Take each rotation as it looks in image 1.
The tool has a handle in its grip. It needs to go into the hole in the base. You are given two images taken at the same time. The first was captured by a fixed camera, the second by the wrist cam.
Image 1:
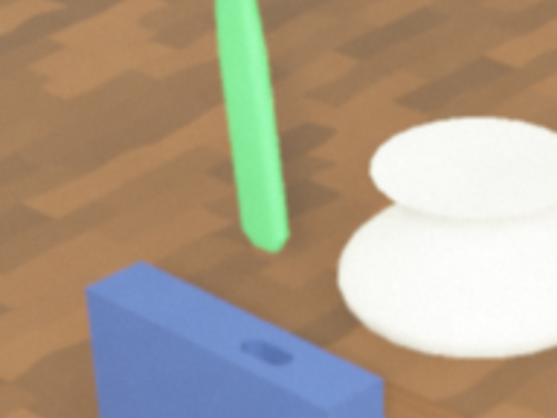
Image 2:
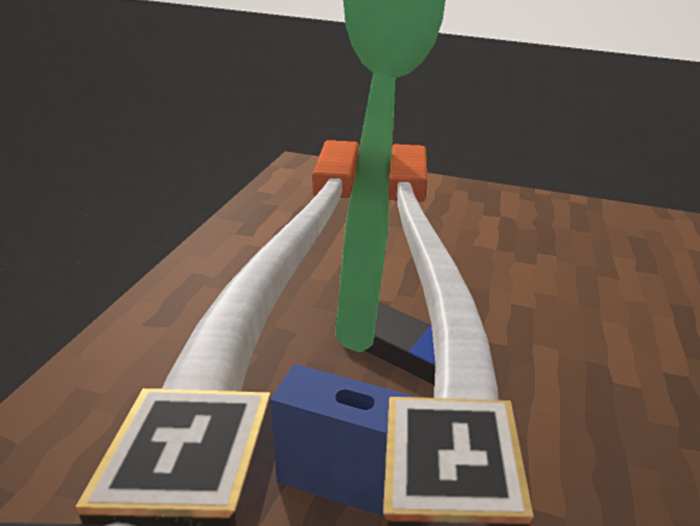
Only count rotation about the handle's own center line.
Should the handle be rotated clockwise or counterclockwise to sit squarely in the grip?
counterclockwise
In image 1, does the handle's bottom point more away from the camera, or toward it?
away
